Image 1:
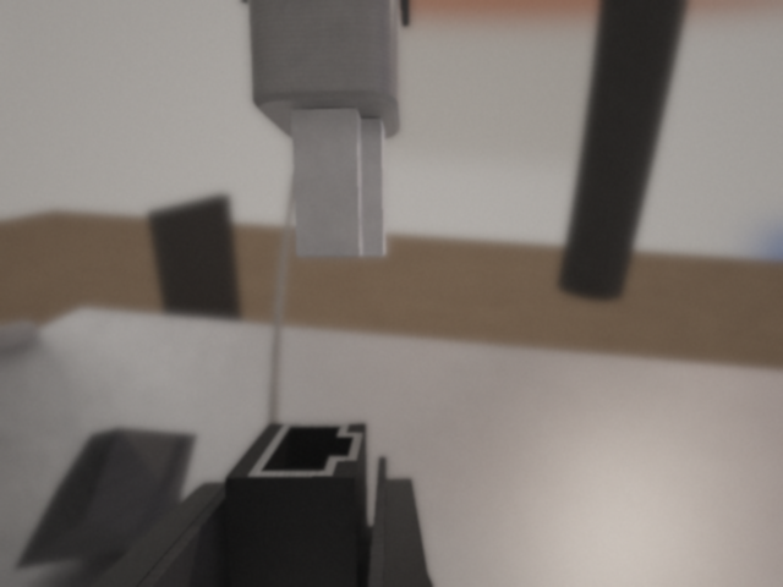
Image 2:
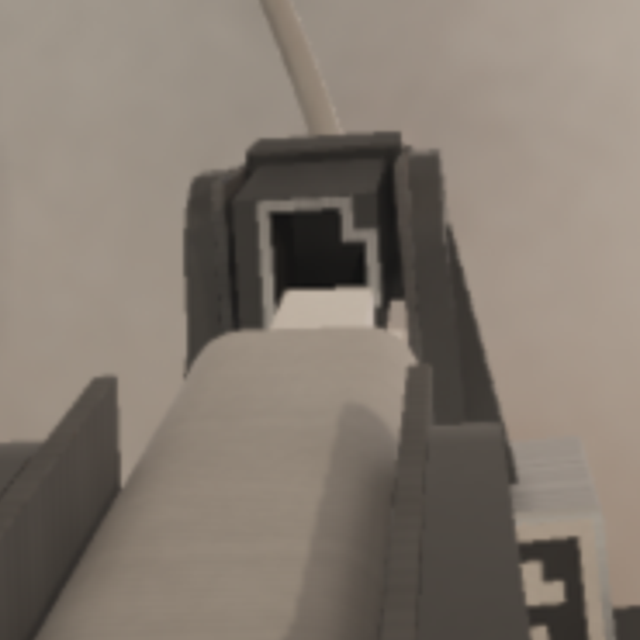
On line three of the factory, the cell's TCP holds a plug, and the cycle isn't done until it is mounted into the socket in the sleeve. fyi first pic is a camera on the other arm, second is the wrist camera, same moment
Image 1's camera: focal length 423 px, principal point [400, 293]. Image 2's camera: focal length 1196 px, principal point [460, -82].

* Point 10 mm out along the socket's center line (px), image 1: [302, 367]
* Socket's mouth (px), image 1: [305, 446]
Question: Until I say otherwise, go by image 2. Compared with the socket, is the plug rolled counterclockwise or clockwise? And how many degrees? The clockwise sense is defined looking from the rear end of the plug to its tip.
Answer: Clockwise, 1 degree
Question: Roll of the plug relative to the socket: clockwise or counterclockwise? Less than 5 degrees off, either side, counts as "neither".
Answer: neither
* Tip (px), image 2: [332, 364]
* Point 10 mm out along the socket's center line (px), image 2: [294, 305]
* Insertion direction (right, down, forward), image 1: [0.01, 1.00, 0.10]
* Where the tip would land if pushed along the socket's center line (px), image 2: [357, 272]
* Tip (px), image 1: [337, 256]
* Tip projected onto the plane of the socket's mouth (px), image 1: [342, 447]
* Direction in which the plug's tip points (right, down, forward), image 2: [0.00, -0.01, 1.00]
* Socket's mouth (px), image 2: [308, 271]
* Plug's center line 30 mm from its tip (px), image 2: [273, 583]
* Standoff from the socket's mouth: 23.2 mm
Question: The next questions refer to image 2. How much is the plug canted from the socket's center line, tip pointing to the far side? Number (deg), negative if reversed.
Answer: 0
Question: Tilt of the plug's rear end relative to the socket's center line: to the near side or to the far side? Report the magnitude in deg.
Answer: 0 degrees
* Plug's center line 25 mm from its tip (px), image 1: [332, 30]
